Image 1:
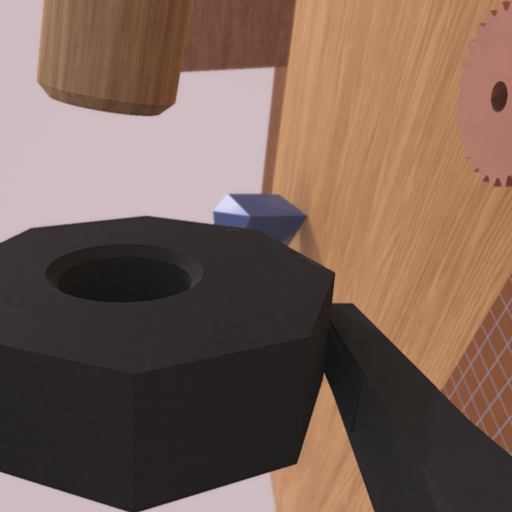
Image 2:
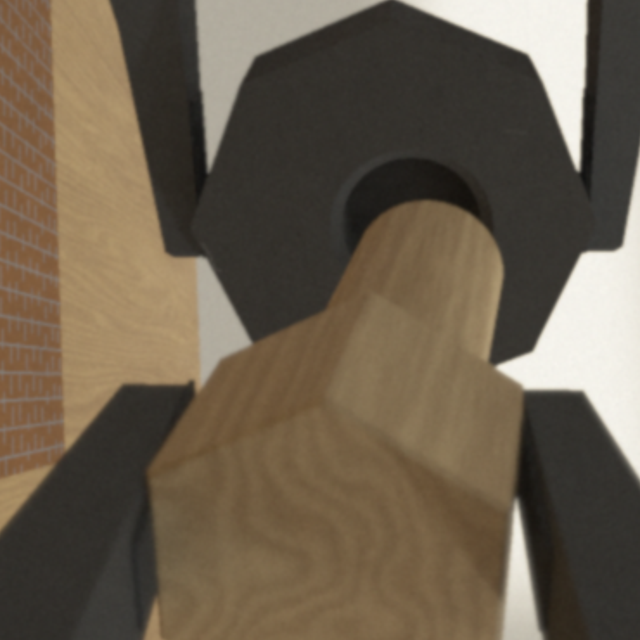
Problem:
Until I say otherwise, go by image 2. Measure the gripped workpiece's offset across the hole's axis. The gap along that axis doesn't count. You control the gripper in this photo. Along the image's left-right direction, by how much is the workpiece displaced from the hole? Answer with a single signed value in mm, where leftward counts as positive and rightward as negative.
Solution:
-2.6 mm
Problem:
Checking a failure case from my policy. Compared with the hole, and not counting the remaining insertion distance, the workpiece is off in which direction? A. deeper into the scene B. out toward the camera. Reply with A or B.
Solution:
B
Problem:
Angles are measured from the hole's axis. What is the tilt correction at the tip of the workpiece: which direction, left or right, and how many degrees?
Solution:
Left, 9°
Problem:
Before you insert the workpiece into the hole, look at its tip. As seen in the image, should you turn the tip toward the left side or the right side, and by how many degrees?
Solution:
The left side, 9 degrees
